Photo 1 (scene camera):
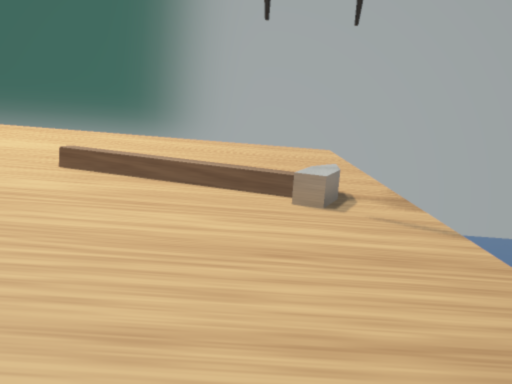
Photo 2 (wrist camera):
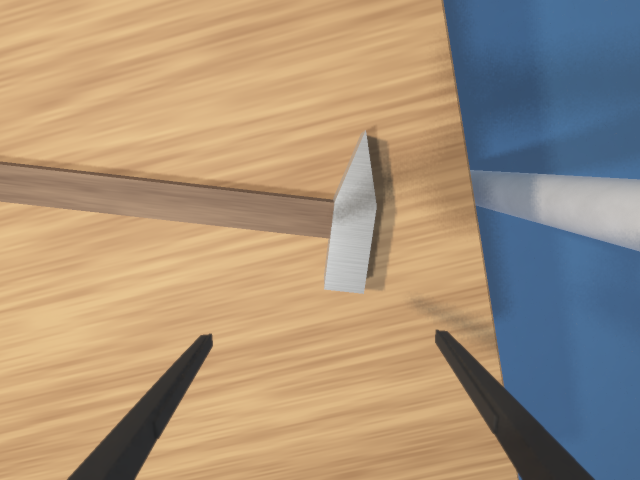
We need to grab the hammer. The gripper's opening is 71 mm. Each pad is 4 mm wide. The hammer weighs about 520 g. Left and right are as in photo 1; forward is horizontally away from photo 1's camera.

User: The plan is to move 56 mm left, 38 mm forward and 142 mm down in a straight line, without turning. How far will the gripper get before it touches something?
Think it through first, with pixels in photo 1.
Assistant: Path of the gripper's tip: (311, 22) to (232, 181)
Height above the table: 148 mm to 6 mm
After 143 mm, a finger hits the hammer at (201, 163).
Answer: About 143 mm
